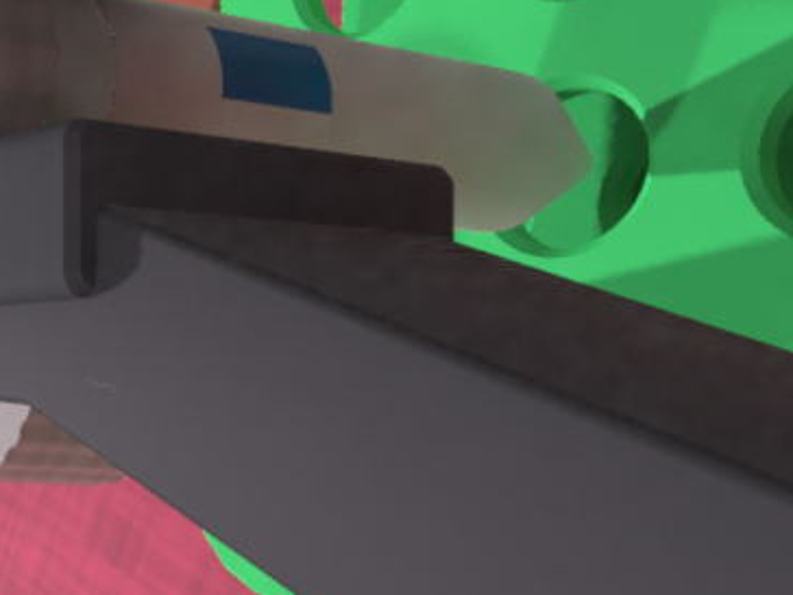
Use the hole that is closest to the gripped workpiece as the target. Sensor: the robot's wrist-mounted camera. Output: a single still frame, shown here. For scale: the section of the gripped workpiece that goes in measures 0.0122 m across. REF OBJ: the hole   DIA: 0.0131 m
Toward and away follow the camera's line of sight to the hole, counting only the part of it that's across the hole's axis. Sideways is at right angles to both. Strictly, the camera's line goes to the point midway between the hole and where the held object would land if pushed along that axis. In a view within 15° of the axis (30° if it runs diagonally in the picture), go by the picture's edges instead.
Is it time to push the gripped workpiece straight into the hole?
Not yet. Swing the gripped workpiece's tail end 3° up in the image, pivoting on its tip. Shift the gripped workpiece 1.2 mm farther from the camera. Then guide it straight in.
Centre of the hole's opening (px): (561, 166)
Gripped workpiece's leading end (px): (574, 163)
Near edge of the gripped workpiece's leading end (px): (592, 168)
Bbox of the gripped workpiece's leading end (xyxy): [555, 144, 593, 183]
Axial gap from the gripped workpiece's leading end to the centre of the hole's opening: 0.2 mm
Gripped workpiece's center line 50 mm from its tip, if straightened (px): (127, 50)
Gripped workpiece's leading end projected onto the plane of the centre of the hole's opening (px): (576, 164)
